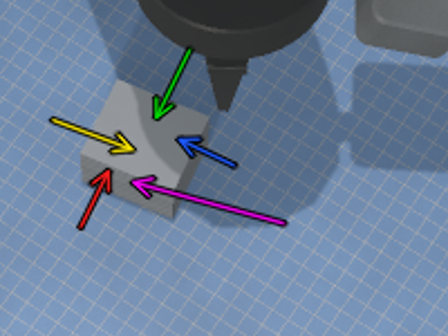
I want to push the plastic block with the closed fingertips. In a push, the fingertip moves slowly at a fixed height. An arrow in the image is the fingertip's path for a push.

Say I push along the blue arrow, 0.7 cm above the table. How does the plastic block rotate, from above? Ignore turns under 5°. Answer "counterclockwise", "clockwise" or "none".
counterclockwise
